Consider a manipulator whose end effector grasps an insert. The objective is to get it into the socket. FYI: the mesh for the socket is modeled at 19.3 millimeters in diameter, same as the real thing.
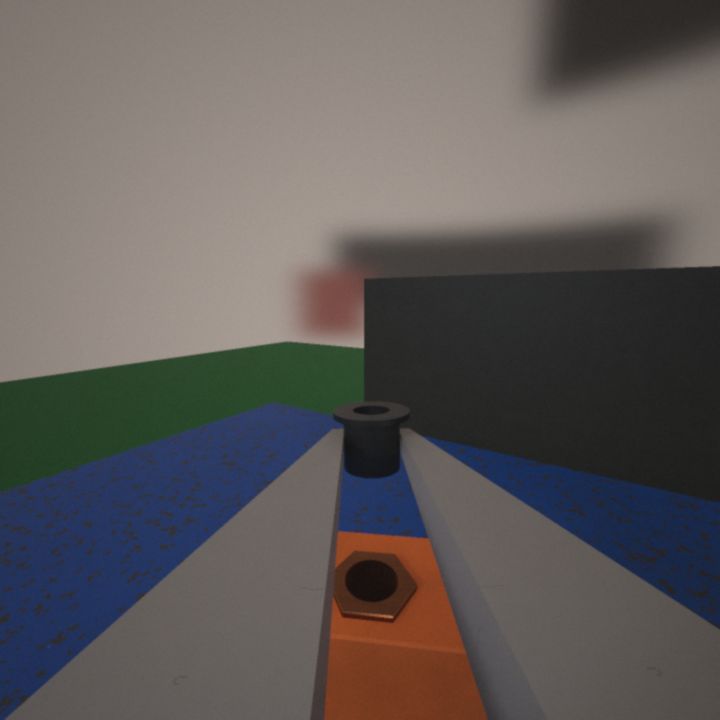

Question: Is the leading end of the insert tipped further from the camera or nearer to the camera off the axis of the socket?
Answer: Nearer
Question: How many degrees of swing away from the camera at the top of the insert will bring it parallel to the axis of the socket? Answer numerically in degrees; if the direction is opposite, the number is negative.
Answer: -4
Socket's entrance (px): [371, 579]
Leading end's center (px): [372, 466]
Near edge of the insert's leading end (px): [372, 478]
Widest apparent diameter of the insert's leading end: 56 px
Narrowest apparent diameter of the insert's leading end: 23 px
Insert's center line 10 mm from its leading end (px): [371, 437]
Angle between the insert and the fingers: 89°
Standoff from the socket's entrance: 43.9 mm
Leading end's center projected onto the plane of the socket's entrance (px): [371, 579]
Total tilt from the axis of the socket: 4°
